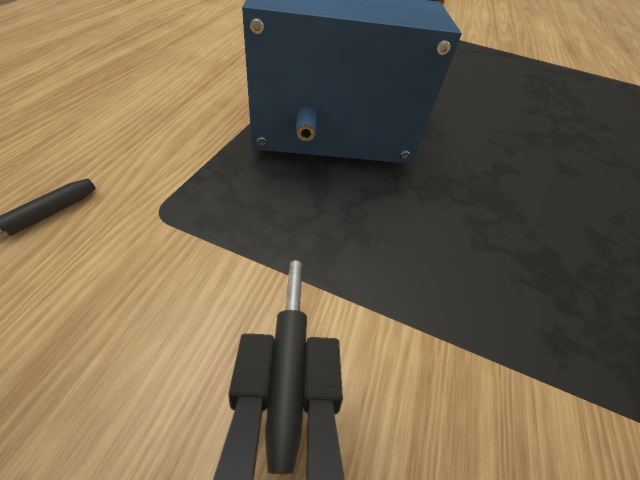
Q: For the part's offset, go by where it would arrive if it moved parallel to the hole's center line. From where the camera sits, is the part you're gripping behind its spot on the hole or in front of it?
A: In front

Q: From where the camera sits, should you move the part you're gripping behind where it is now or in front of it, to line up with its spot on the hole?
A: Behind

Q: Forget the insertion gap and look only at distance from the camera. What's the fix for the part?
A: Move it away from the camera.
